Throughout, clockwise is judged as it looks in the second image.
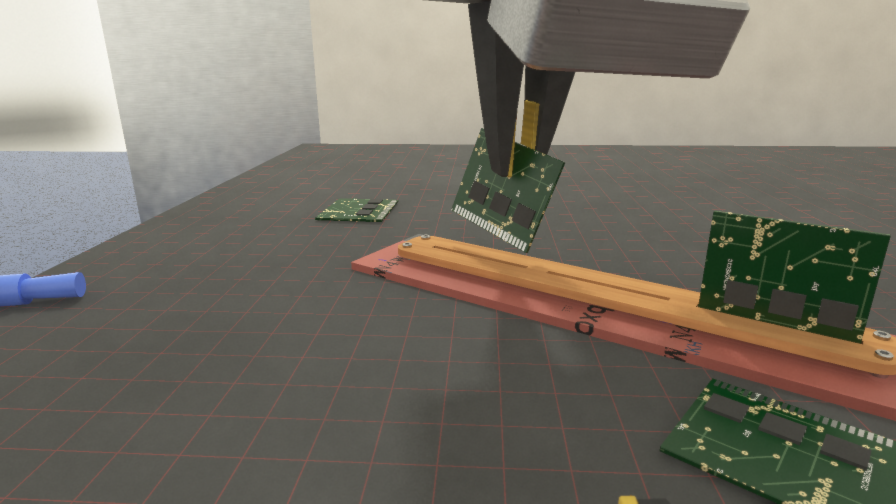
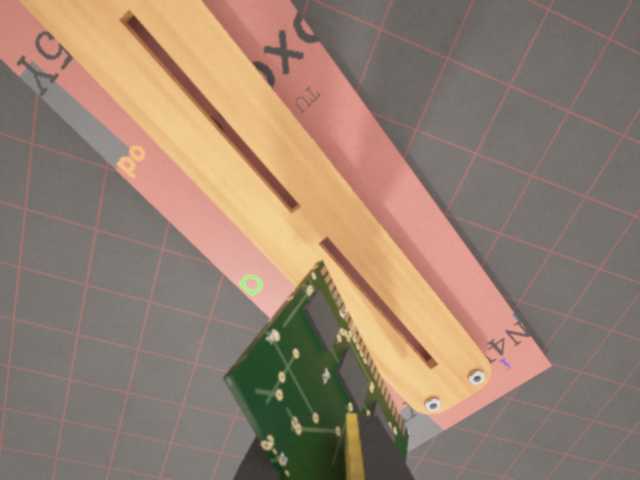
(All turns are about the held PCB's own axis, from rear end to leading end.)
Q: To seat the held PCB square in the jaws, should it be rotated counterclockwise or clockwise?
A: Clockwise
